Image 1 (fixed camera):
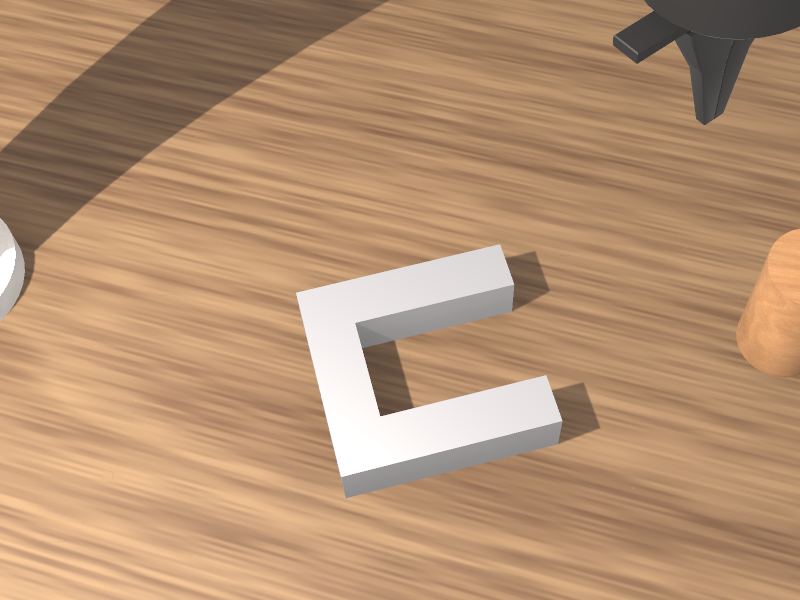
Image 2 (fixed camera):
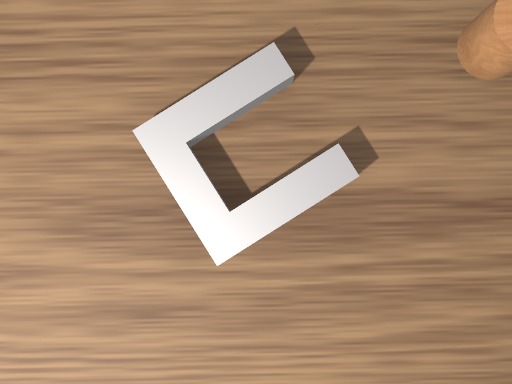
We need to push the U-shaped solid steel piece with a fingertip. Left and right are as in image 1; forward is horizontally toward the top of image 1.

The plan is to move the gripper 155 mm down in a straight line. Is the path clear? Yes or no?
No
